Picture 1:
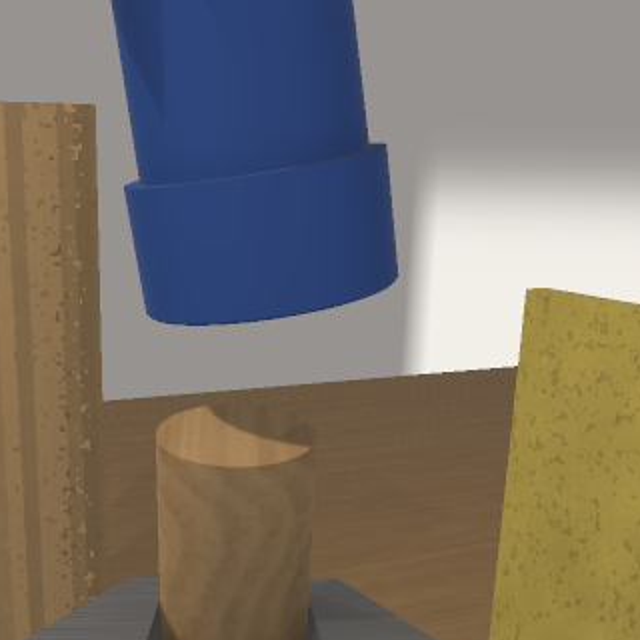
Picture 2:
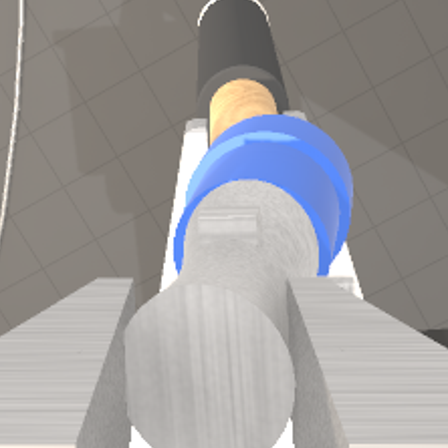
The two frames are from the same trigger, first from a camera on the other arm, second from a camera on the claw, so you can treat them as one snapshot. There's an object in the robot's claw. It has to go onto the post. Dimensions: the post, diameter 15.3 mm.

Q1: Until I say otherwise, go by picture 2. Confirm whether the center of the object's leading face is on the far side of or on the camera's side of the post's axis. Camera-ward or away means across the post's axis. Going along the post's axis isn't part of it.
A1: camera's side

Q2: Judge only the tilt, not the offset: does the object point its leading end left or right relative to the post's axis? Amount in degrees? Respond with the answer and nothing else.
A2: 8.6° right

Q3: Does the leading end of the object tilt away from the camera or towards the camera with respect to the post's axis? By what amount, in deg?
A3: 5.7° away

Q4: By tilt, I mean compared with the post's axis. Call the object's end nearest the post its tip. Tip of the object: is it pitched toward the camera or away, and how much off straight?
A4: Away, 5.7°
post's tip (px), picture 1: [236, 433]
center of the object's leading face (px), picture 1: [271, 294]
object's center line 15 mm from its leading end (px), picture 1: [249, 133]
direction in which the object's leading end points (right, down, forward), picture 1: [0.15, 0.92, 0.36]
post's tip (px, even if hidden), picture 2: [254, 219]
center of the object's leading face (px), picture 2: [274, 189]
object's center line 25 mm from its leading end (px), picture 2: [255, 241]
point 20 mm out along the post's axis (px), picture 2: [260, 269]
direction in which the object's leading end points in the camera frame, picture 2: [0.18, -0.31, 0.93]
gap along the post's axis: 10.8 mm
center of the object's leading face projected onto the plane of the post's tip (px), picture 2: [270, 166]
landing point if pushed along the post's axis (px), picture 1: [268, 397]

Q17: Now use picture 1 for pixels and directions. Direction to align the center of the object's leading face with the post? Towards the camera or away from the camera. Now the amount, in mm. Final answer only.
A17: 9.6 mm towards

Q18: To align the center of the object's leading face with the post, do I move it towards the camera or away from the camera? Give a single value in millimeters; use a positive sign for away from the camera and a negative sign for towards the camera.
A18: -9.6
